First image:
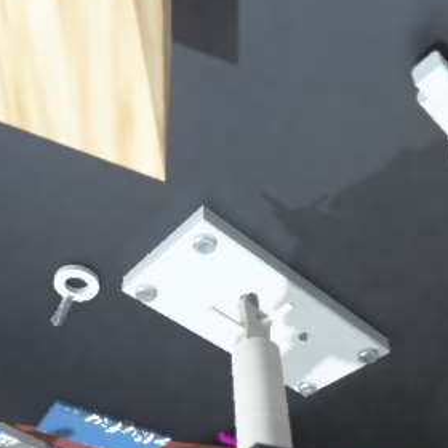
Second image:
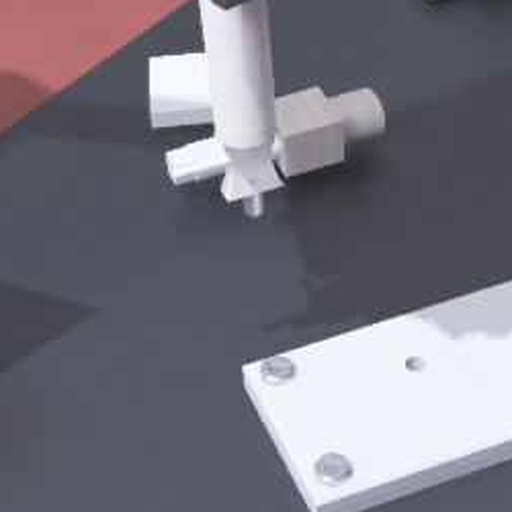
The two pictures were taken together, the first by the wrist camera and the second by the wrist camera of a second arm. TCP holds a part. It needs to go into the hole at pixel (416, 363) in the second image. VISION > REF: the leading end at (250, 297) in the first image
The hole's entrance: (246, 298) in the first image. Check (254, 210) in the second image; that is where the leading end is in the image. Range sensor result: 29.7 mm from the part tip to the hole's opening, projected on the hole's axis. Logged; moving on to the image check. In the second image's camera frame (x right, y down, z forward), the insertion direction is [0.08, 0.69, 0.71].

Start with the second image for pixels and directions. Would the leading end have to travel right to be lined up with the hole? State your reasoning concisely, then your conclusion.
Leading end at (254, 210), hole at (416, 363)
Gap along the axis ≈ 29.7 mm
Pushed straight in, it lands at (263, 323)
Its miss has a component of 151.0 px left
Scale that way ≈ 5.0 px/mm
Offset = 151.0 / 5.0 = 30.2 mm
=> Yes
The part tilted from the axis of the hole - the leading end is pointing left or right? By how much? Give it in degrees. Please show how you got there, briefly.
Leading end at (254, 210)
30 mm back along its center line: (240, 70)
If it were straight, that would be at (243, 74)
The difference has a component of 3.3 px left
At about 5.77 px/mm, that's 3.3 / 5.77 = 0.6 mm
Its tail end leans asin(0.6 / 30) = 1° that way, so its leading end points right
=> Right, 1 degree
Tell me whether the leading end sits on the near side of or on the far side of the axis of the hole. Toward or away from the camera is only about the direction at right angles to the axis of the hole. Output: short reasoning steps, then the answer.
The second image: leading end at (254, 210), hole at (416, 363)
The first image: leading end at (250, 297), hole at (246, 298)
Let g be the gap along the axis, d the offset away from the second image's camera, and s the offset to the right in the second image
s ≈ -30.2 mm
In the second image it looks 28.0 mm out along the axis: 0.7 g + 0.71 d + 0.06 s = 28.0
In the first image it looks -0.1 mm out along the axis: 0.74 g - 0.24 d + 0.63 s = -0.1
Solving: g = 29.7 mm, d = 12.7 mm
=> Far side
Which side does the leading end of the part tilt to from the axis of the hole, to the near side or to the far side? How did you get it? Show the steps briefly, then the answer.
If it were straight, the part would be seen about 51° from end-on
It's seen about 54° from end-on
Its tail end leans 54 - 51 = 3° to the far side, so its leading end points to the near side
=> Near side
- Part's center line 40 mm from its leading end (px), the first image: (263, 435)
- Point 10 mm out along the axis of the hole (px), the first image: (247, 322)
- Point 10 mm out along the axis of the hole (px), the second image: (417, 327)
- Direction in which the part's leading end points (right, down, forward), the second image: [0.10, 0.73, 0.68]
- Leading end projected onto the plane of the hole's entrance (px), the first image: (247, 216)
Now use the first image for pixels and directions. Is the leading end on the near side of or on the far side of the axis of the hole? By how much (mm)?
Near side, 32.8 mm
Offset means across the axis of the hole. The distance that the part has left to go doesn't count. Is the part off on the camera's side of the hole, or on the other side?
the camera's side
